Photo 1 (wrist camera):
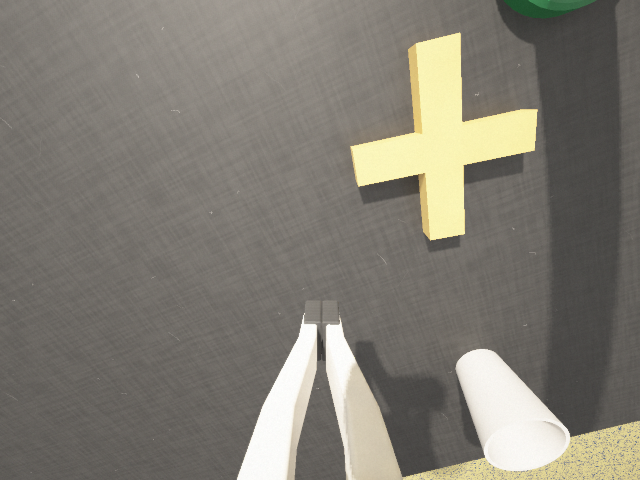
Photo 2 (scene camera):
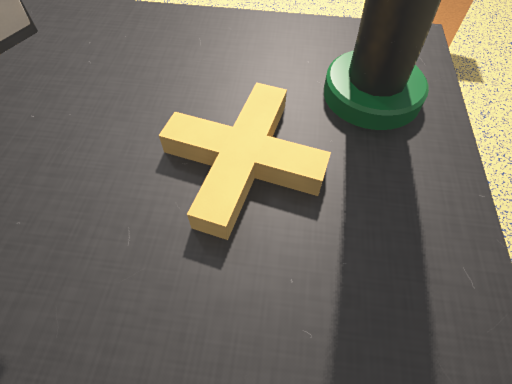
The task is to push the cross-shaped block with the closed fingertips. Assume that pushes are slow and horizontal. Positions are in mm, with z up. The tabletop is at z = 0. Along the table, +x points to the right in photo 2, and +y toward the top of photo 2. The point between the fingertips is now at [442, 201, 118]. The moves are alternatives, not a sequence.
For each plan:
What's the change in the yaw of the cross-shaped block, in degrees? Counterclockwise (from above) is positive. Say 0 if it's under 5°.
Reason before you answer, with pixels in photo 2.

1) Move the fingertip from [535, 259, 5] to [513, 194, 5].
Center of mass: [243, 152]
Path: [220, 120] to [185, 182]
Looking along the push, its line passes 33 mm right of the center of mass.
Pushing on the right turns it counterclockwise.
Answer: 43

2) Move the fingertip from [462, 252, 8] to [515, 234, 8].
Center of mass: [243, 152]
Path: [132, 123] to [193, 139]
The line of the push goes through the center of mass.
That leaves almost no lever to turn it.
Answer: 0

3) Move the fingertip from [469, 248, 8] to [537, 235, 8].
Center of mass: [243, 152]
Path: [140, 126] to [221, 138]
Looking along the push, its line passes 12 mm left of the center of mass.
Pushing on the left turns it clockwise.
Answer: -14

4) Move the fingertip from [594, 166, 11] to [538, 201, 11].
Center of mass: [243, 152]
Path: [296, 210] to [218, 170]
Looking along the push, its line passes 25 mm left of the center of mass.
Pushing on the left turns it clockwise.
Answer: -24

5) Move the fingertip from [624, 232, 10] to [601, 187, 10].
Center of mass: [243, 152]
Path: [329, 140] to [303, 186]
Looking along the push, its line passes 55 mm left of the center of mass.
Pushing on the left turns it clockwise.
Answer: -28

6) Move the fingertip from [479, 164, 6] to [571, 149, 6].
Center of mass: [243, 152]
Path: [133, 216] to [263, 236]
Looking along the push, its line passes 68 mm right of the center of mass.
Pushing on the right turns it counterclockwise.
Answer: 38

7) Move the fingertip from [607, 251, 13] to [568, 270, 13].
Center of mass: [243, 152]
Path: [305, 121] to [259, 104]
Looking along the push, its line passes 51 mm right of the center of mass.
Pushing on the right turns it counterclockwise.
Answer: 20

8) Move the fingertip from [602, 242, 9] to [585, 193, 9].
Center of mass: [243, 152]
Path: [300, 132] to [282, 180]
Looking along the push, its line passes 36 mm left of the center of mass.
Pushing on the left turns it clockwise.
Answer: -30
